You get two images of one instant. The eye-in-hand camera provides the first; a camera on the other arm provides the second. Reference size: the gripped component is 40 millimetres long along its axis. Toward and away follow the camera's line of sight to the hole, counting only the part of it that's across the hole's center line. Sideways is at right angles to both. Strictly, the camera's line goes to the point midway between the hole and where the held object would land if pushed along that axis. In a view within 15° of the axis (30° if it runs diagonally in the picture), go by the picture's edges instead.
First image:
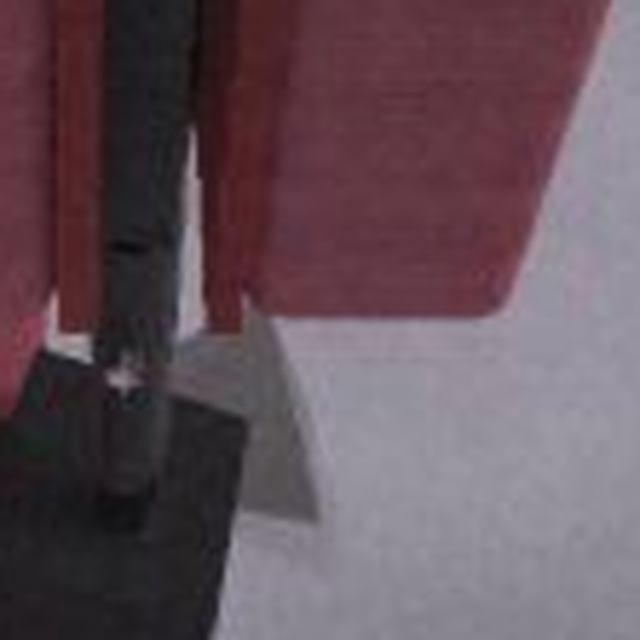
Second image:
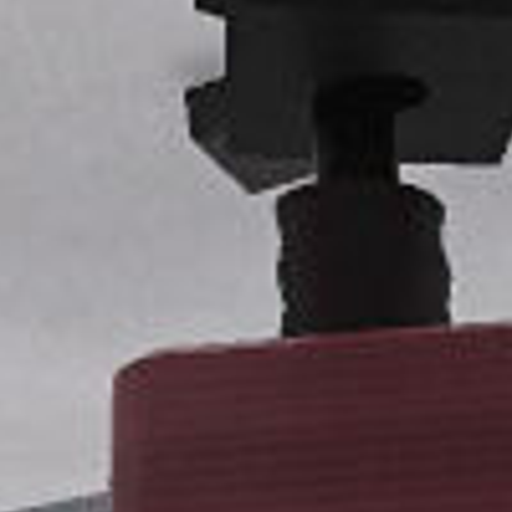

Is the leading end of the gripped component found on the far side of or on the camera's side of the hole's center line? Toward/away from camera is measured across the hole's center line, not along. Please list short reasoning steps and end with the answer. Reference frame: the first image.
The first image: tip at (124, 506), hole at (126, 488)
The second image: tip at (352, 101), hole at (384, 93)
Let g be the gap along the axis, d the offset away from the first image's camera, and s the offset to the right in the first image
s ≈ 0.4 mm
In the first image it looks -0.9 mm out along the axis: 0.59 g + 0.81 d = -0.9
In the second image it looks 0.3 mm out along the axis: 0.86 g + 0.22 d + 0.47 s = 0.3
Solving: g = 0.5 mm, d = -1.5 mm
Answer: Camera's side
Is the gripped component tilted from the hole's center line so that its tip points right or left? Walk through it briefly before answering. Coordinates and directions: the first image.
Tip at (124, 506)
30 mm back along its center line: (149, 50)
If it were straight, that would be at (344, 93)
The difference has a component of 193.4 px left
At about 26.54 px/mm, that's 193.4 / 26.54 = 7.3 mm
Its tail end leans asin(7.3 / 30) = 14° that way, so its tip points right
Answer: Right
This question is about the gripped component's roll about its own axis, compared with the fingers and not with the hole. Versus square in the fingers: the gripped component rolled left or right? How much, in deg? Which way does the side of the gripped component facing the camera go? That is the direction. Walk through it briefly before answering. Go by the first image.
Across its tip, its midline runs from (100, 503) to (148, 510)
Square in the fingers, that would run from (100, 506) to (149, 506)
So it's rolled about 10° left
Answer: 10° left
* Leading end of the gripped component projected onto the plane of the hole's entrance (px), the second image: (352, 91)
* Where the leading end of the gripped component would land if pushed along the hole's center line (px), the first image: (122, 511)
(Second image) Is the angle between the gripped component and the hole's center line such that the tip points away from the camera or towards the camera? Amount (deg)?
15° away
